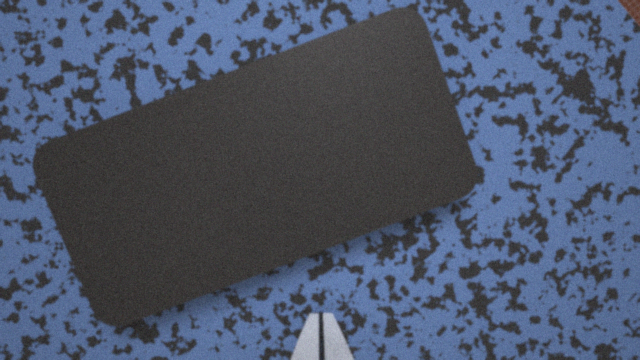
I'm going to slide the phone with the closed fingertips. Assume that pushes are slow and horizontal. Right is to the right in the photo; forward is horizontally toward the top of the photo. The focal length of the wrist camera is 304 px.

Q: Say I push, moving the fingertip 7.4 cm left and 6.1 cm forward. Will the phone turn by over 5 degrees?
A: Yes
